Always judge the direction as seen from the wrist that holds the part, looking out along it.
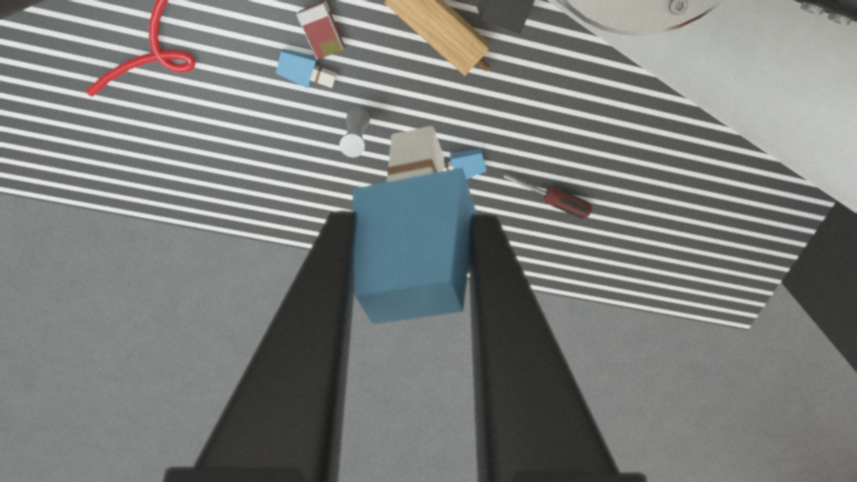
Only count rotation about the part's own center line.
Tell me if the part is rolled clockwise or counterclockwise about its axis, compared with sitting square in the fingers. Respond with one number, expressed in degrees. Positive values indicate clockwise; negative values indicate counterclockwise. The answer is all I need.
-17.5
